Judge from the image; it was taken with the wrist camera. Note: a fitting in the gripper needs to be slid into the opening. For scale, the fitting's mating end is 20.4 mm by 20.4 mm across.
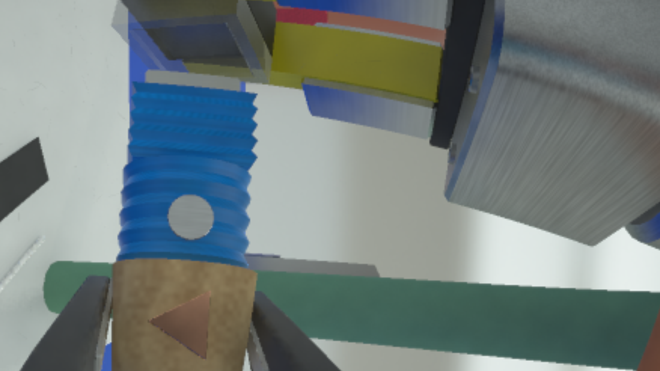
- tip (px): (188, 92)
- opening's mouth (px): (194, 53)
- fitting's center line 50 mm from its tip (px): (177, 308)
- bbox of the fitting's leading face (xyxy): [145, 69, 237, 113]
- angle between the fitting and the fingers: 62°
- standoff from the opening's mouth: 10.4 mm
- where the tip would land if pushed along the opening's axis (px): (195, 55)
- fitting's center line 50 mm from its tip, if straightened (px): (149, 304)
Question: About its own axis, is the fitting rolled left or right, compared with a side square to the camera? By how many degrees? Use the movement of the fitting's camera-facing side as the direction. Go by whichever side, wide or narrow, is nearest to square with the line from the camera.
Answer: right, 5°
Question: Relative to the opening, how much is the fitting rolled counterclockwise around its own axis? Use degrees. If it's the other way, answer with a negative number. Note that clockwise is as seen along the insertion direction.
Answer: -27
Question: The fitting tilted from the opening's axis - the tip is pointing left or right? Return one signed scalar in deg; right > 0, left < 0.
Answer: -7
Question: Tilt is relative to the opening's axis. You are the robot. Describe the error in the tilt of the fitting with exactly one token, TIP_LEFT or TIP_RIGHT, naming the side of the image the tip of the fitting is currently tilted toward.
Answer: TIP_LEFT
